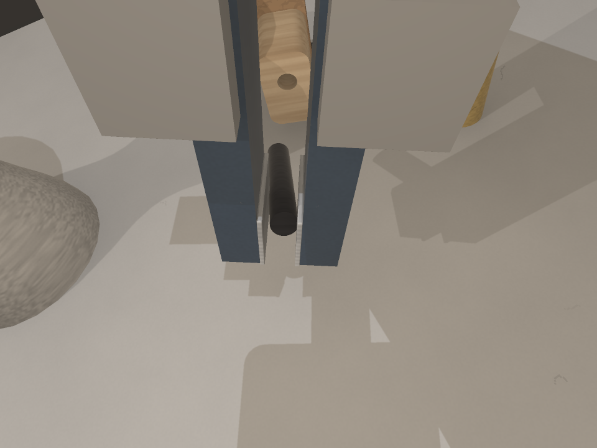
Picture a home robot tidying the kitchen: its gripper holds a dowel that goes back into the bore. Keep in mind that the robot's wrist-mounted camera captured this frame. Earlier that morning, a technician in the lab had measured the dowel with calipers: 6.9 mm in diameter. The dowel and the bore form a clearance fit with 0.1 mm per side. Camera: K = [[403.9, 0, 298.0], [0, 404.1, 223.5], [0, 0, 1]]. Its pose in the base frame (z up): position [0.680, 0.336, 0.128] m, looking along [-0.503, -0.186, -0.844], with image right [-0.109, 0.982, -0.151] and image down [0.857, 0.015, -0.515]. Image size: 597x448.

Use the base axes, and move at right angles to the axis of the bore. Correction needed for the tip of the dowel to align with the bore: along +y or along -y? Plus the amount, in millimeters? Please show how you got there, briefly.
Move right ≈ 3.9 mm, along [-0.15, 0.98, -0.16]
Move to the far side ≈ -0.5 mm, along [0.02, -0.16, -0.99]
y: 3.9 × 0.98 + -0.5 × -0.16 = 3.9 mm
Final answer: +y, 3.9 mm
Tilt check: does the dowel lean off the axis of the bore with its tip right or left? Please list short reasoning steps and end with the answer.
Tip at (278, 153)
30 mm back along its center line: (282, 202)
If it were straight, that would be at (280, 234)
The difference has a component of 3.6 px right
At about 3.73 px/mm, that's 3.6 / 3.73 = 1.0 mm
Its back end leans asin(1.0 / 30) = 2° that way, so its tip points left
Final answer: Left
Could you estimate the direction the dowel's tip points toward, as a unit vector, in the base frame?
[-0.89, -0.24, -0.39]
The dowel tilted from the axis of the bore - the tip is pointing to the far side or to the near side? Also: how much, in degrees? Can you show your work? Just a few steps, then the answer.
If it were straight, the dowel would be seen about 48° from end-on
It's seen about 25° from end-on
Its back end leans 48 - 25 = 23° to the near side, so its tip points to the far side
Final answer: Far side, 23 deg
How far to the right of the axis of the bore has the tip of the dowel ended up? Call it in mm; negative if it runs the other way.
-3.9
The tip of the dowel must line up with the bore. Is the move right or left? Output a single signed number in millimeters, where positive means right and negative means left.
3.9
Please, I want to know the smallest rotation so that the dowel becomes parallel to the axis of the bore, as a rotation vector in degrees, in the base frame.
[-4, 22, -6]
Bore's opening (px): (287, 82)
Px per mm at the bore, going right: 2.8
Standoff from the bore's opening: 33.3 mm
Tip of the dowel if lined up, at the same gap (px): (290, 151)
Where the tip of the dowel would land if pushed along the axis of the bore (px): (276, 83)
